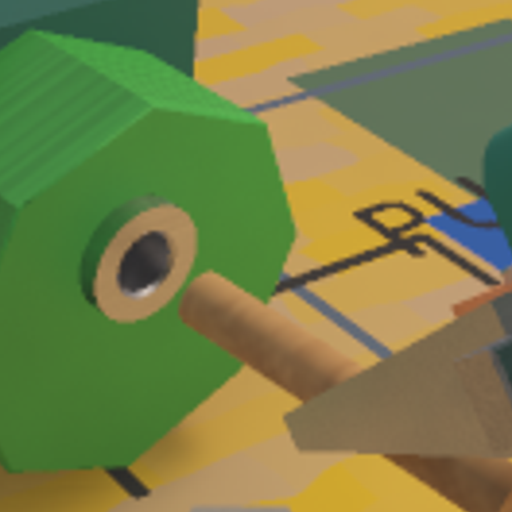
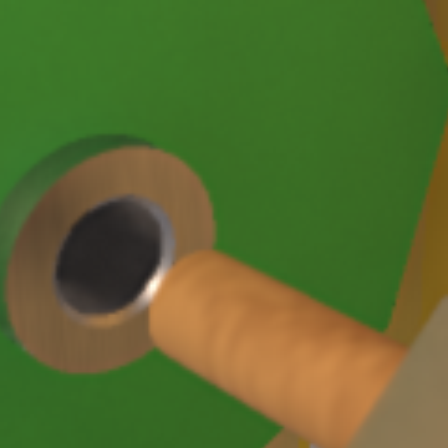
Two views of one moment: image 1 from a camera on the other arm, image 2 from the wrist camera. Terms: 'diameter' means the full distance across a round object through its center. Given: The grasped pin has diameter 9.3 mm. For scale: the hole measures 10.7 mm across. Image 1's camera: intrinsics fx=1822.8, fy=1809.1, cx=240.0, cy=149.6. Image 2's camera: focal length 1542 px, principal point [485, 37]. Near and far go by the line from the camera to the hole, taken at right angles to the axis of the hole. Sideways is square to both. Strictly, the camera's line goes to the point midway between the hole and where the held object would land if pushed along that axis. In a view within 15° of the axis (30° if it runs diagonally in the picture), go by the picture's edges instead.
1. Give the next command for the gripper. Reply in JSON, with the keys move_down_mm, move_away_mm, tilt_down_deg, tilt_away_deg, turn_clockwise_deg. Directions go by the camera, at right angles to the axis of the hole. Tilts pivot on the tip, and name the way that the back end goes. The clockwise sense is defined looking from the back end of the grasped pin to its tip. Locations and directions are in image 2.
{"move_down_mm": 0.5, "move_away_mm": 0.5, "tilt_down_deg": 1, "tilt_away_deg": 2, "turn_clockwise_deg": 0}
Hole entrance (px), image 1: [147, 264]
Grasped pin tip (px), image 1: [201, 298]
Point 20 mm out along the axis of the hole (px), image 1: [229, 322]
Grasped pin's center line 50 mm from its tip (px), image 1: [444, 457]
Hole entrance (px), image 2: [115, 261]
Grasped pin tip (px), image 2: [197, 304]
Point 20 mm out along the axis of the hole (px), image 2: [252, 346]
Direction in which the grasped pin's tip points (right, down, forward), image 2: [-0.70, -0.20, 0.69]
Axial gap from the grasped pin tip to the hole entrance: 13 mm
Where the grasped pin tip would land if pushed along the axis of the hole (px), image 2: [115, 254]
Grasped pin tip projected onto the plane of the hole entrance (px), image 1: [150, 263]
